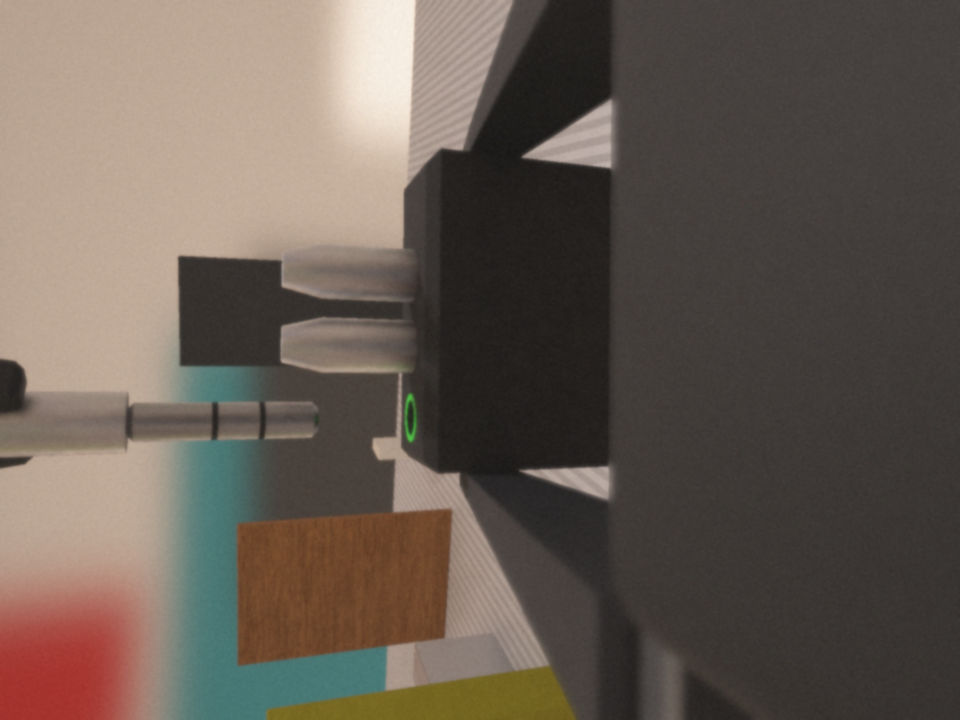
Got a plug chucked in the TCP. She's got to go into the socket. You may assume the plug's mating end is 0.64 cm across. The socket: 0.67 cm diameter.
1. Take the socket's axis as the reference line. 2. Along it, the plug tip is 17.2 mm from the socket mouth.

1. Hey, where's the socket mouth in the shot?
[410, 417]
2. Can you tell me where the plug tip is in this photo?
[316, 419]
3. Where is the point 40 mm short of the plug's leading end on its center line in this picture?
[53, 423]
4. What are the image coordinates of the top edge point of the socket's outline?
[410, 400]
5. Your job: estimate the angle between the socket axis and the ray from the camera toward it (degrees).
78°
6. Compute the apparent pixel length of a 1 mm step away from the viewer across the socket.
1.2
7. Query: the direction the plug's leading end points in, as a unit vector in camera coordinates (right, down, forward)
[0.91, 0.02, 0.42]
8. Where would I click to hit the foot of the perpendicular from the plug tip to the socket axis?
[316, 419]
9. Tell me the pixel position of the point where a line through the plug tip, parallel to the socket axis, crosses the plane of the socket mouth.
[410, 418]
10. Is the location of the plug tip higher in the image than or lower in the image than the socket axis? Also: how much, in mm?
0 mm
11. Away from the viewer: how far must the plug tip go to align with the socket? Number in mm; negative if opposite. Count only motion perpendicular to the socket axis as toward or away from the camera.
0
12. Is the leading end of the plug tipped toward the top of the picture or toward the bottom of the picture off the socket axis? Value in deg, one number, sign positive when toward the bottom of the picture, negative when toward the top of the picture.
0
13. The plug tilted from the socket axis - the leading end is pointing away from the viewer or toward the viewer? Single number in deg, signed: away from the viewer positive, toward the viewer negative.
6
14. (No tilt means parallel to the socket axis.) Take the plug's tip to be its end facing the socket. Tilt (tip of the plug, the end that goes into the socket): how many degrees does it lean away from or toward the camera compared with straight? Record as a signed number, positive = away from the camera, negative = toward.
6°
